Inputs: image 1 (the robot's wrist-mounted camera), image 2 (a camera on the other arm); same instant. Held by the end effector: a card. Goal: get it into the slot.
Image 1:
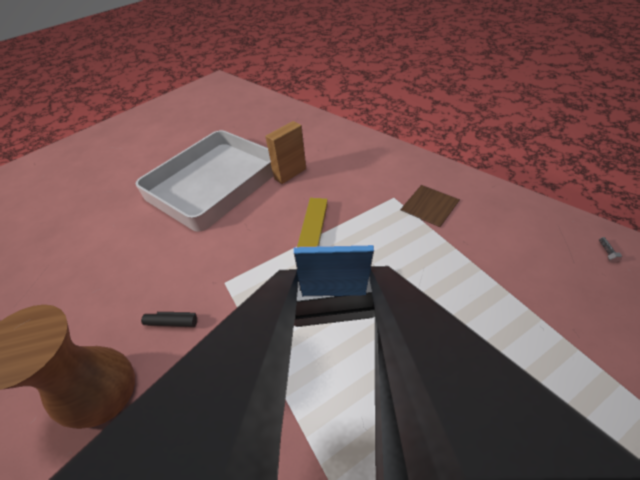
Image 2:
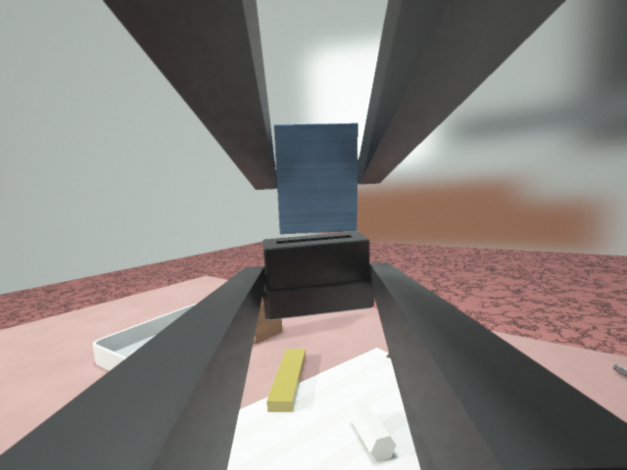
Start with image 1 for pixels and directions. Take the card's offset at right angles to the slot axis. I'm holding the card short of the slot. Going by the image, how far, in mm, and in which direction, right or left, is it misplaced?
0.7 mm, right

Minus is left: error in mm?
0.7 mm

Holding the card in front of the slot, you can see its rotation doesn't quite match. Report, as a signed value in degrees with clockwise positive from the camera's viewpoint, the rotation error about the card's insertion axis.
+5 degrees

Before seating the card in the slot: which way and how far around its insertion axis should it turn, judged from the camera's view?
counterclockwise 5°

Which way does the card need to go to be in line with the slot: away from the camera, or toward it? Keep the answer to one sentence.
It needs to go away from the camera.

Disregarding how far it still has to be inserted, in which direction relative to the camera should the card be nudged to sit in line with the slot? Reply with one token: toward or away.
away

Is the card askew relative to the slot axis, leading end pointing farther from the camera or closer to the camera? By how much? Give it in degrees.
farther, 1°
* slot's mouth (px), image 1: [331, 282]
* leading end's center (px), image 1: [333, 293]
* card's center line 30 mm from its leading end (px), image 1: [333, 252]
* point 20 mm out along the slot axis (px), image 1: [329, 256]
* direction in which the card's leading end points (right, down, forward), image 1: [0.04, 0.54, 0.84]
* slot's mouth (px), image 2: [314, 239]
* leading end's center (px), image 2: [318, 232]
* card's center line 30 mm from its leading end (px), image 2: [316, 130]
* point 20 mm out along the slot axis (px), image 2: [311, 178]
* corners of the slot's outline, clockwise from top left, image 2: [276, 241], [350, 234], [353, 237], [276, 244]
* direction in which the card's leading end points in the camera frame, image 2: [0.03, 0.96, 0.28]
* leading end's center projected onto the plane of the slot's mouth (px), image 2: [318, 244]
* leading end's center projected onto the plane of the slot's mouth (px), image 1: [333, 298]
